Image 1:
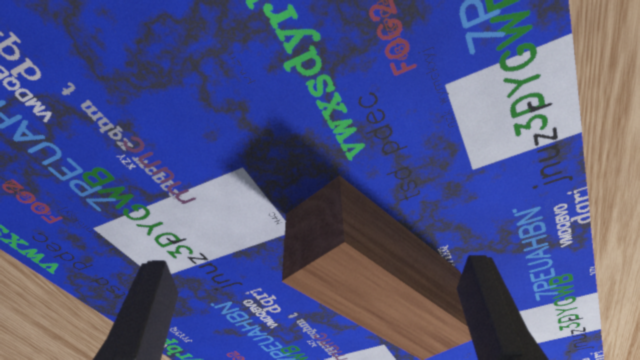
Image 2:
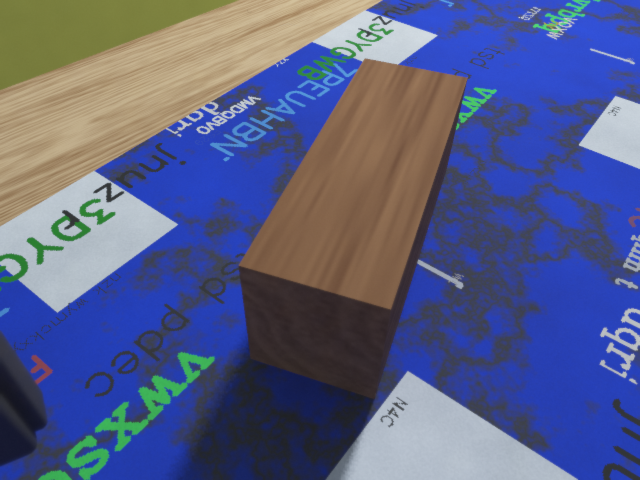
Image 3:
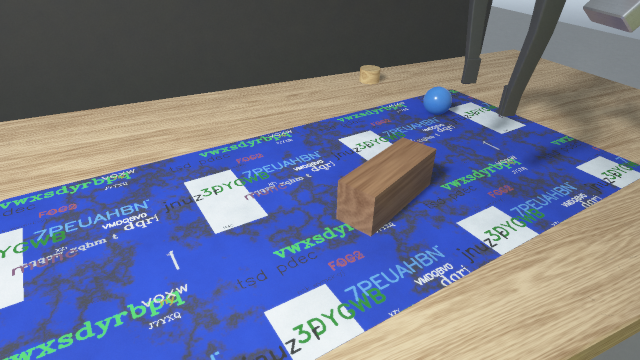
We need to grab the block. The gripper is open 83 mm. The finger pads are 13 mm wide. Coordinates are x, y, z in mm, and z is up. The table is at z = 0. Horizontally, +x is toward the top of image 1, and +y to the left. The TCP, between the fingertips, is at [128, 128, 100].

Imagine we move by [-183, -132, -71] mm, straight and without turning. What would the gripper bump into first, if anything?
The block

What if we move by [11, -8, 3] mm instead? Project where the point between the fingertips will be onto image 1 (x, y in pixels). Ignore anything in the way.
[349, 258]

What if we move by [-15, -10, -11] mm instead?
[346, 276]

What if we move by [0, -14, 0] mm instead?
[365, 273]

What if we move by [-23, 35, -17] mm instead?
[216, 274]

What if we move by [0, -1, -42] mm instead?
[320, 178]

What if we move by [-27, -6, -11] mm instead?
[334, 294]

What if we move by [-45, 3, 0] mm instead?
[310, 350]

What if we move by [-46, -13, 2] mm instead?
[353, 355]
